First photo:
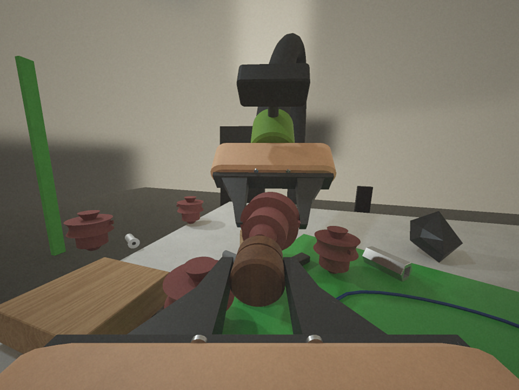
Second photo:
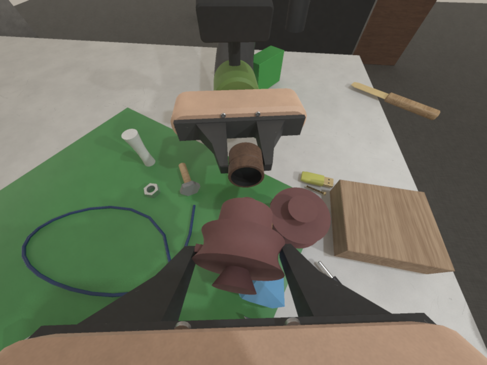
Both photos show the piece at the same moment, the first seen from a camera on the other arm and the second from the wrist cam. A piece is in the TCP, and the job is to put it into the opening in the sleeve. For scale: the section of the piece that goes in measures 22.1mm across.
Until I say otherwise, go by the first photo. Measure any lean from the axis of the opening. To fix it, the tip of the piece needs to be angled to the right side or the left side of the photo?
It needs to be angled to the right side.
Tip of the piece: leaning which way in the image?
Left
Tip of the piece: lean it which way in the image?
Right
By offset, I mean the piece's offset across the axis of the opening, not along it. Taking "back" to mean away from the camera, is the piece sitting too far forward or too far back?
too far back
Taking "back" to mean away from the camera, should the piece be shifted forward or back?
forward
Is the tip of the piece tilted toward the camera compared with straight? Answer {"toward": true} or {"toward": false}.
{"toward": false}
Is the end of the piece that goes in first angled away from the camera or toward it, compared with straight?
away
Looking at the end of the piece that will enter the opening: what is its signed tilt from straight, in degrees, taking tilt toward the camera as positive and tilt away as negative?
-2.8°
